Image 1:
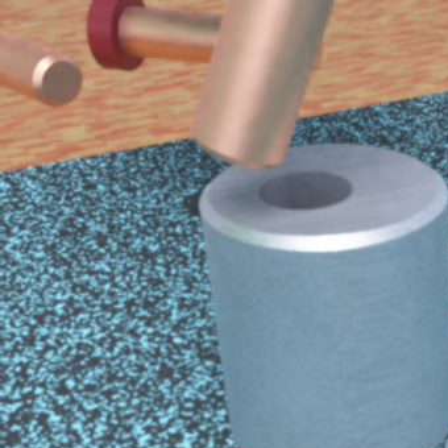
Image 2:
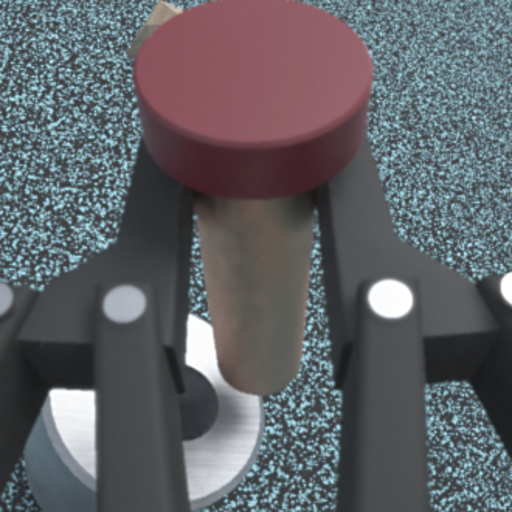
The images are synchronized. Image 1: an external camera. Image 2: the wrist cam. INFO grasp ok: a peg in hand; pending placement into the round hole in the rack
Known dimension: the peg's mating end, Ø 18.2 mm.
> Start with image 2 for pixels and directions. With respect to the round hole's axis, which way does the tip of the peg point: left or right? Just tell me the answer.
Right
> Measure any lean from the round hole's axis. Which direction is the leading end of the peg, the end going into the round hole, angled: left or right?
right
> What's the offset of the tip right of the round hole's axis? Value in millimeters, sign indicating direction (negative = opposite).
14.1
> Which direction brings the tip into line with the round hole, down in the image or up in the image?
Down
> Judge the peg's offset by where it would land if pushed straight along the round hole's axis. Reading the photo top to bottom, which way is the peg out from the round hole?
Toward the top
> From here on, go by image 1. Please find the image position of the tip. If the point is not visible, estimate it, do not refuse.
(235, 153)
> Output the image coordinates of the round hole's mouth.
(306, 190)
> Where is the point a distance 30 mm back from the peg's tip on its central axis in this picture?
(279, 6)
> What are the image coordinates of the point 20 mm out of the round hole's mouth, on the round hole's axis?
(297, 98)
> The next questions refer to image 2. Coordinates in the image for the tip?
(258, 361)
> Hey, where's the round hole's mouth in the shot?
(177, 400)
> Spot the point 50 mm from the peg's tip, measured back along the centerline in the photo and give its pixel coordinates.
(255, 218)
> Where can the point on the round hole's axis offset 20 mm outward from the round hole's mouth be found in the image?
(204, 366)
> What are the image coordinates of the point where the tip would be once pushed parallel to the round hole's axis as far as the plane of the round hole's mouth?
(238, 383)
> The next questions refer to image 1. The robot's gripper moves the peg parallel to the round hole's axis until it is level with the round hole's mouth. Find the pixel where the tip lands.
(242, 213)
